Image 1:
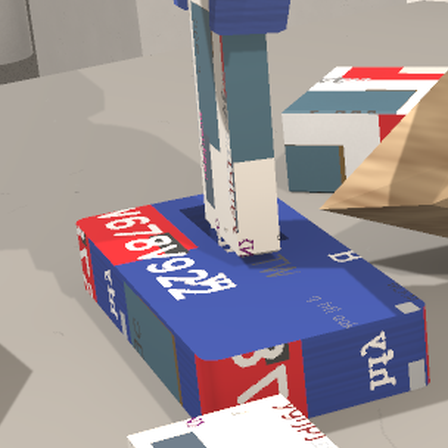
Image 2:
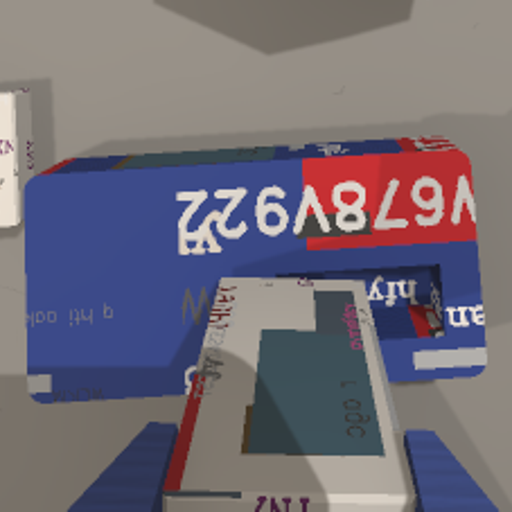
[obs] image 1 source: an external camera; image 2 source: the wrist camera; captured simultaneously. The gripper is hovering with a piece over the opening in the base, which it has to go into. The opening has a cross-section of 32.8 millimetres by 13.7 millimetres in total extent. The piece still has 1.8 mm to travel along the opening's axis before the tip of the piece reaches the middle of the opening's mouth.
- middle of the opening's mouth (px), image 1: [232, 223]
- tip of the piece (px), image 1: [241, 235]
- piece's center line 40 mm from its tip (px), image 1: [227, 45]
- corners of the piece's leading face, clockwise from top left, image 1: [209, 221], [243, 216], [277, 251], [240, 257]
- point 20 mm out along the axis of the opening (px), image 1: [222, 135]
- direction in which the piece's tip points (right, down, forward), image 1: [0.04, 0.95, 0.30]
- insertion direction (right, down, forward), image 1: [0.06, 0.94, 0.33]
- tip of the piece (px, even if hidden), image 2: [291, 300]
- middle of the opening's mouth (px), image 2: [360, 305]
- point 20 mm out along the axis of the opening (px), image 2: [370, 359]
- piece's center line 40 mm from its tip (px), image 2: [289, 444]
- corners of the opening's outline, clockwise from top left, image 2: [275, 274], [440, 264], [445, 336], [279, 346]
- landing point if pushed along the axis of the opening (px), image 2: [292, 296]
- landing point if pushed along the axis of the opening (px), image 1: [242, 243]
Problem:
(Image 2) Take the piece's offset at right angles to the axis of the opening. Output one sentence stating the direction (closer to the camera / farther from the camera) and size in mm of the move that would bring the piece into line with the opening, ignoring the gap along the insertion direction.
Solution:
Move it 2.5 mm farther from the camera.
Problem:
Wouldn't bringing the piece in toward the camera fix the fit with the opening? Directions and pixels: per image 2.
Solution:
No
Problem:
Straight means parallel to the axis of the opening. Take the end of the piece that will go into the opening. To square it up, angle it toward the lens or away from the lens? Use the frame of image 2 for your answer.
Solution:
Away from the lens
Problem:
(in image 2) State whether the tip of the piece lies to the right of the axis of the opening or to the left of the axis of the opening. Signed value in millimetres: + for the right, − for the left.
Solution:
-13.4
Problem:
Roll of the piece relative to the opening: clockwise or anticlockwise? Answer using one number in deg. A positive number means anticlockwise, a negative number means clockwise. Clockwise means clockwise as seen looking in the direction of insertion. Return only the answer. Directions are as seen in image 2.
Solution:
-5
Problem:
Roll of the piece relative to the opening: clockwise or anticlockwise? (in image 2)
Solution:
clockwise
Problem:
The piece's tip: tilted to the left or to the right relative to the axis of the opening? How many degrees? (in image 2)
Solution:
left, 1 degree
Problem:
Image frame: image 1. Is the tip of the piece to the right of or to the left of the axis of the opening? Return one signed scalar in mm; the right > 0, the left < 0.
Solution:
1.8
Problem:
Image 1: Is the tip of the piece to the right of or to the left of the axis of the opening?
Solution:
right
